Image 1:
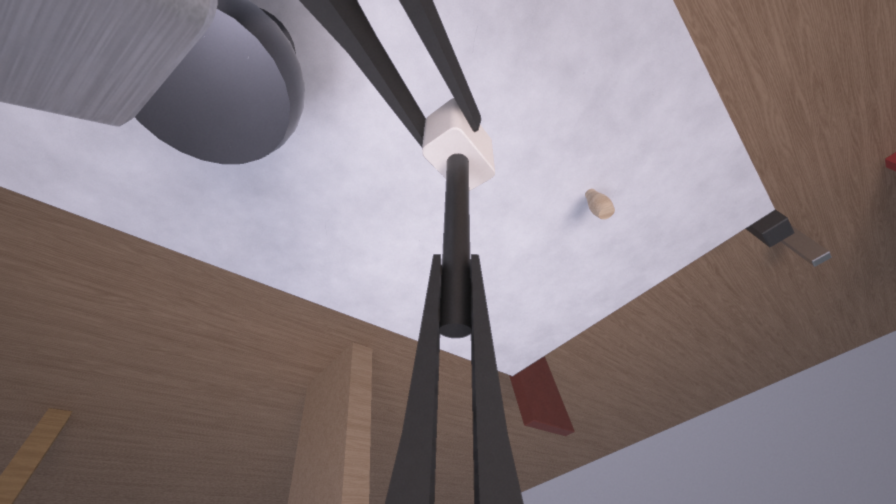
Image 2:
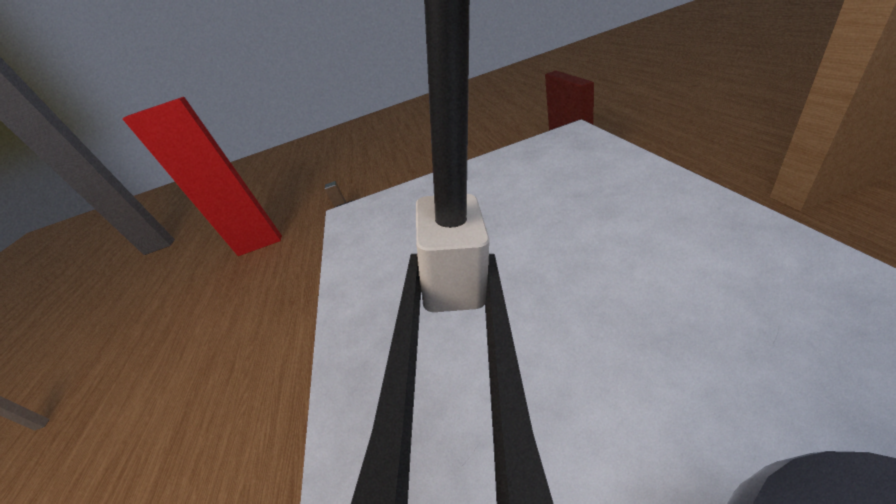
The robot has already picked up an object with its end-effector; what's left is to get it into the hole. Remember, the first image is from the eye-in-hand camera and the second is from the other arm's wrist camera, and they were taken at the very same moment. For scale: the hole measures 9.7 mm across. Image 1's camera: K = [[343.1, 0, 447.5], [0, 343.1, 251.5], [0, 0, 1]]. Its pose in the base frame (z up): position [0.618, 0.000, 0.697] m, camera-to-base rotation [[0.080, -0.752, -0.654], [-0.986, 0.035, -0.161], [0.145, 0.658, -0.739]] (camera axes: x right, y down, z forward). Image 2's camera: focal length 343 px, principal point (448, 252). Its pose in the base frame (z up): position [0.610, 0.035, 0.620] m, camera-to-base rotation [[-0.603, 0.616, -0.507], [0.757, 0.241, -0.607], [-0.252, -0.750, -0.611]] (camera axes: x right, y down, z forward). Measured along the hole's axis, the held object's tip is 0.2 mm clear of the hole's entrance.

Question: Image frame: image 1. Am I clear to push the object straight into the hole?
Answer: Yes. It's lined up and straight, so guide it straight in.
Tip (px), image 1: (457, 163)
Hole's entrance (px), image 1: (457, 162)
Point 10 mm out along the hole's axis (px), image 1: (457, 177)
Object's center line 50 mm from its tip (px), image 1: (456, 255)
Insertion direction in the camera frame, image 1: [0.02, -0.77, 0.63]
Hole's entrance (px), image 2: (450, 219)
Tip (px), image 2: (450, 218)
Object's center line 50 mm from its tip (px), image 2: (447, 15)
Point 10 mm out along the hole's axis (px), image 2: (450, 188)
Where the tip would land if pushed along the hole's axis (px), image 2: (450, 219)
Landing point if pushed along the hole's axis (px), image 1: (457, 162)
